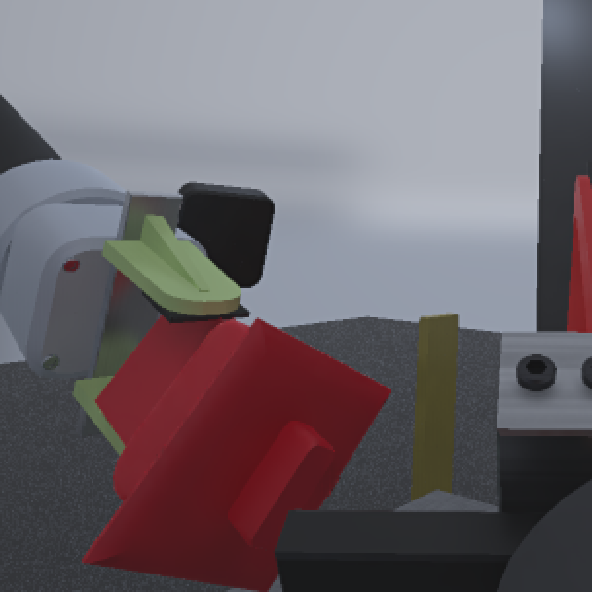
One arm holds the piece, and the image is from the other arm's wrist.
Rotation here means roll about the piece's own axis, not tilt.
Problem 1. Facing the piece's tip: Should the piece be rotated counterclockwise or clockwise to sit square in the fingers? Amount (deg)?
Counterclockwise, 29 degrees
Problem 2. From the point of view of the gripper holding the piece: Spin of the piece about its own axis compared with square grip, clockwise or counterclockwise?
Counterclockwise
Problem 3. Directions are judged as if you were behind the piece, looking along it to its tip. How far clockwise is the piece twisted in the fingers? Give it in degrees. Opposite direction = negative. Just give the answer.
-29
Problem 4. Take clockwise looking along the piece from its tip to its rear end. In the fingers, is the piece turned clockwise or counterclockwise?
Clockwise
